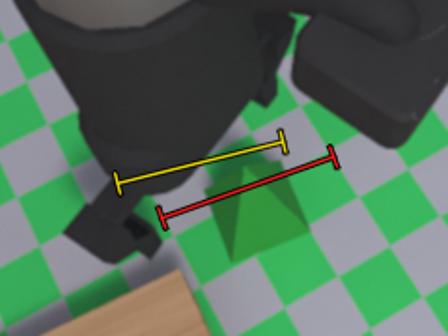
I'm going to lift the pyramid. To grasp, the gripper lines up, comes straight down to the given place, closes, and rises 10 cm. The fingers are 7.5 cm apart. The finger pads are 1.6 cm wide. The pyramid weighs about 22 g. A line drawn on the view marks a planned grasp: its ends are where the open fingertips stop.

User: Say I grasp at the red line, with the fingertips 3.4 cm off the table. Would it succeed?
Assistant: Yes.
